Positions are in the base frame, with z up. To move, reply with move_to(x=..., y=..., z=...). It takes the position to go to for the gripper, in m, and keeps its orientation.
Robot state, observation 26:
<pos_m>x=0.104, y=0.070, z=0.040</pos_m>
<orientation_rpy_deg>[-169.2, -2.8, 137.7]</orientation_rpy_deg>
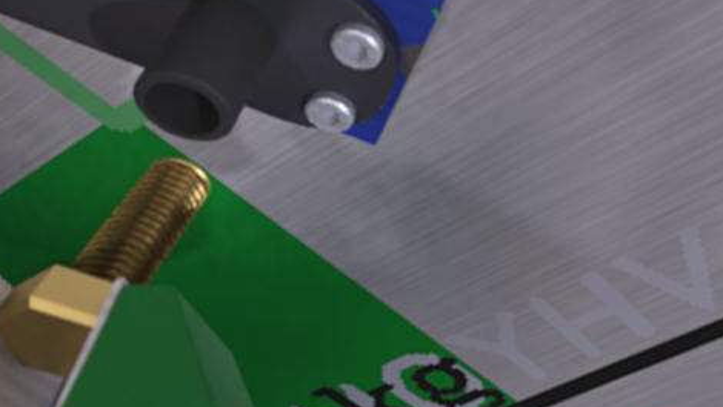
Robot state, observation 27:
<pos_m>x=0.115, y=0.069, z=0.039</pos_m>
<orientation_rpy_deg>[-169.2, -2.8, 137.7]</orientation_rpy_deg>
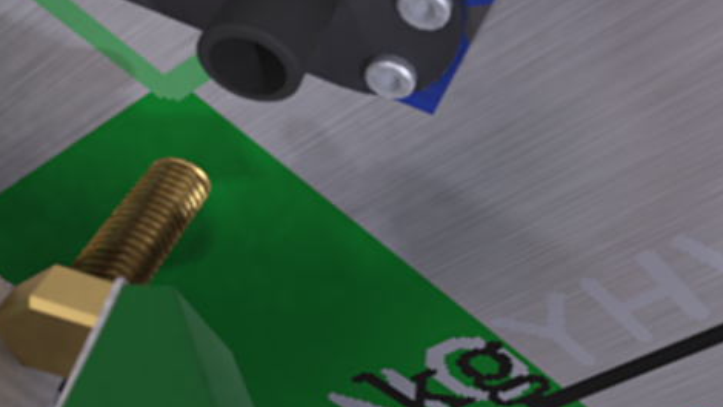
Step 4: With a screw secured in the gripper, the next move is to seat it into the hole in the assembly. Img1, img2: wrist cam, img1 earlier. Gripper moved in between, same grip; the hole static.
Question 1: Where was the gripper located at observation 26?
x=0.104, y=0.070, z=0.040
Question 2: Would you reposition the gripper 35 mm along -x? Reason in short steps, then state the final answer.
Now at x=0.115, y=0.069, z=0.039
Move by x=-0.035, y=0.000, z=0.000
x: 0.115 - 0.035 = 0.080
y: 0.069 + 0.000 = 0.069
z: 0.039 + 0.000 = 0.039
Answer: move_to(x=0.080, y=0.069, z=0.039)
